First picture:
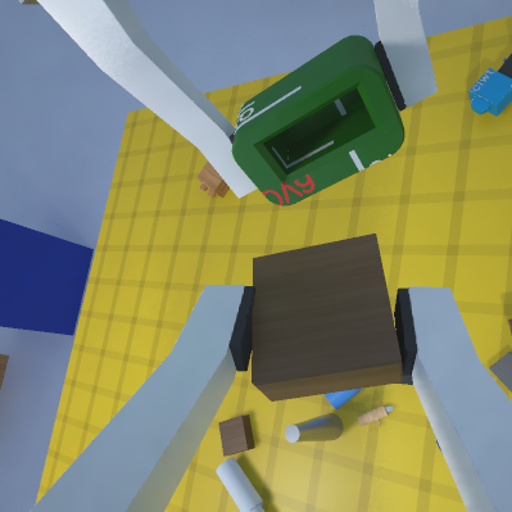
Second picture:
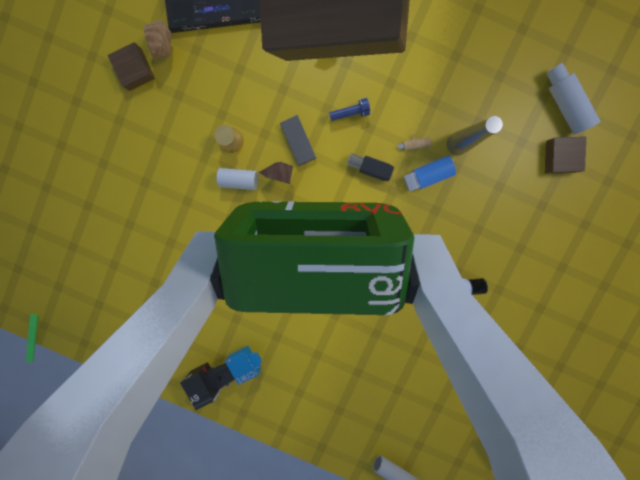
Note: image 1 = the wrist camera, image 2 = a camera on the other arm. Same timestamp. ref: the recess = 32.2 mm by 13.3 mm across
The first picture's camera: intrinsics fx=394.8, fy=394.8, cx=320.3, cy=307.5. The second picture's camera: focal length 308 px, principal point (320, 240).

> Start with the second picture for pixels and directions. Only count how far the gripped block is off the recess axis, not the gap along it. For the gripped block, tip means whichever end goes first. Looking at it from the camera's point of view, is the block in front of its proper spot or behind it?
behind
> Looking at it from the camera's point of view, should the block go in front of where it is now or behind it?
front
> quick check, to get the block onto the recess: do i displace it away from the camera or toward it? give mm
toward the camera, 8 mm
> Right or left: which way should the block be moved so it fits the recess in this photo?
left
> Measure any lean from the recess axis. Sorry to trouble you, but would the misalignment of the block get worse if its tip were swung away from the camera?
No
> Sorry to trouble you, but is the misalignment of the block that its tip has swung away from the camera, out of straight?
No
